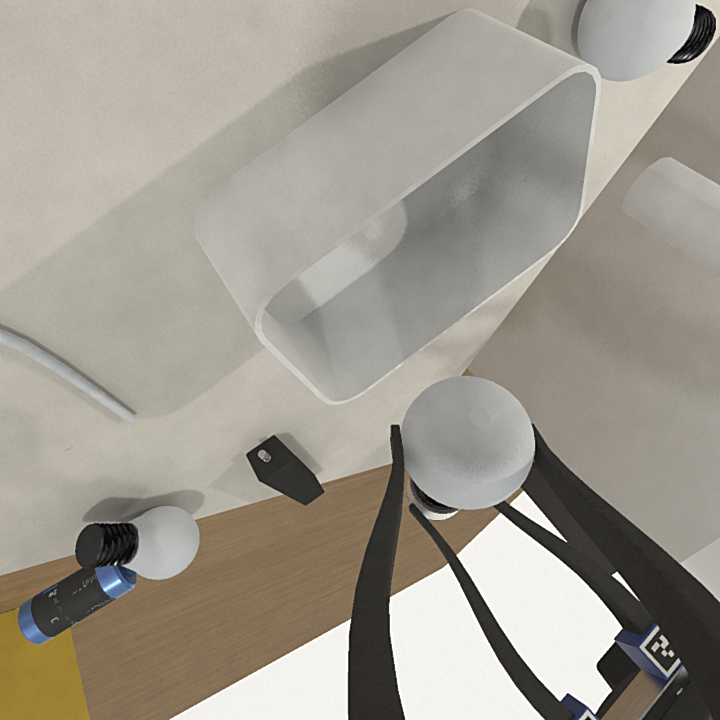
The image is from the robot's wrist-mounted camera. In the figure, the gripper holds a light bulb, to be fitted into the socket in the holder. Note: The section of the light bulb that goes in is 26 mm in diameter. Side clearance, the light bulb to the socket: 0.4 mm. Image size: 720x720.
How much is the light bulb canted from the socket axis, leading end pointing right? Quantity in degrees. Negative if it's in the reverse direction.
-2.8
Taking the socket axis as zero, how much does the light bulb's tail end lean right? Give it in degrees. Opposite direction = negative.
+2.8
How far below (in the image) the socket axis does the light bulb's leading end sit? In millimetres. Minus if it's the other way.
0
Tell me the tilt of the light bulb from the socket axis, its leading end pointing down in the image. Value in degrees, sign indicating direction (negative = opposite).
+4.3
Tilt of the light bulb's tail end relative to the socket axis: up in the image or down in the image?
Up
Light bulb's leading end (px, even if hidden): [442, 480]
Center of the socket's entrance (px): [441, 480]
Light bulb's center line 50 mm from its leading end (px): [462, 446]
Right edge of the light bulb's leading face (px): [467, 480]
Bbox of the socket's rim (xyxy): [413, 453, 469, 510]
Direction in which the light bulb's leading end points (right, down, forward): [0.00, 0.48, 0.88]
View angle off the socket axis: 12.1°
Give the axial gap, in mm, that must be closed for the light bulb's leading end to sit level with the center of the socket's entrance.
Hard to tell from nearly end-on: about 0 to 8 mm. A side view would settle it.
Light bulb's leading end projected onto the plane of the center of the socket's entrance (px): [441, 481]
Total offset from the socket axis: 0 mm
